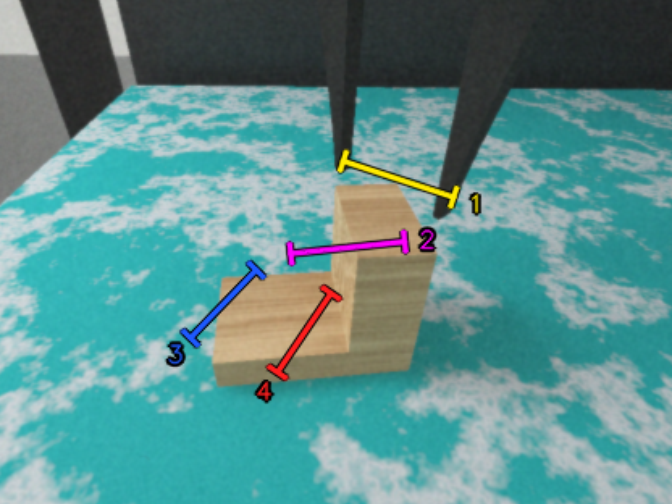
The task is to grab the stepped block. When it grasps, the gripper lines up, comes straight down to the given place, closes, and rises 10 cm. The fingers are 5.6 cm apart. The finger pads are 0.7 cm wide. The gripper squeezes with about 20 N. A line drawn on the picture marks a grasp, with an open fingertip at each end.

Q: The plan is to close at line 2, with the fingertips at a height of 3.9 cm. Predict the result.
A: It's held firmly, and lifts cleanly.
